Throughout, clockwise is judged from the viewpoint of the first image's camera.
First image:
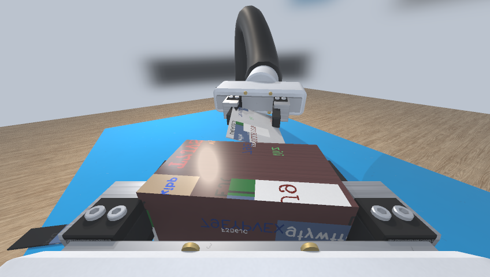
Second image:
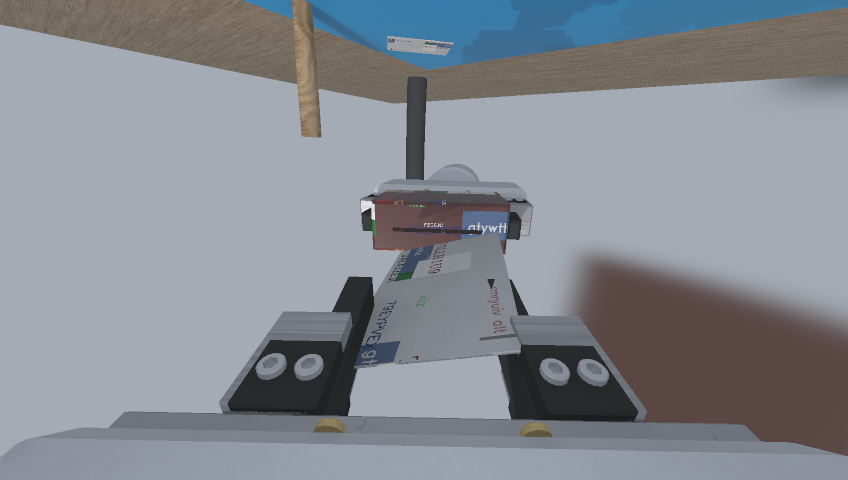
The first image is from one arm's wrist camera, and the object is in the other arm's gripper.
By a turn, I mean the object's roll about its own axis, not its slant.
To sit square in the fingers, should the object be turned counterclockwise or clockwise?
Counterclockwise

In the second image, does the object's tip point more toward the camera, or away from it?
Away
